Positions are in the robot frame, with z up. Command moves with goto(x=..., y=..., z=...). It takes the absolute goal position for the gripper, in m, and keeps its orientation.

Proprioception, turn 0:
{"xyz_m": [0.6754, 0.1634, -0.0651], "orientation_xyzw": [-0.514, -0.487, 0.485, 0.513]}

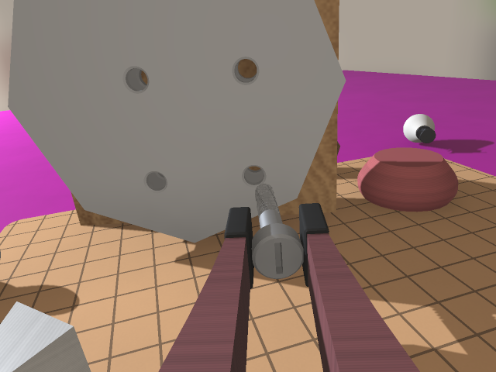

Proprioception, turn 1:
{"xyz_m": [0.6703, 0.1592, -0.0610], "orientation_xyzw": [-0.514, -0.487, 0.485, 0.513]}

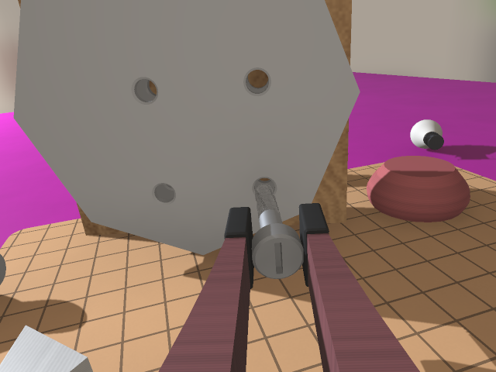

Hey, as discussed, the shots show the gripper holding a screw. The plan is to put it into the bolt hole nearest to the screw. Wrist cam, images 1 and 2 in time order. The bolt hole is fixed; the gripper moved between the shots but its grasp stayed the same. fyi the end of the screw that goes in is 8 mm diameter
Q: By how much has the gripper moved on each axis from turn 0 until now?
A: [-0.0051, -0.0042, 0.0041]
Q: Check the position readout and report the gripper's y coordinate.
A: 0.1592
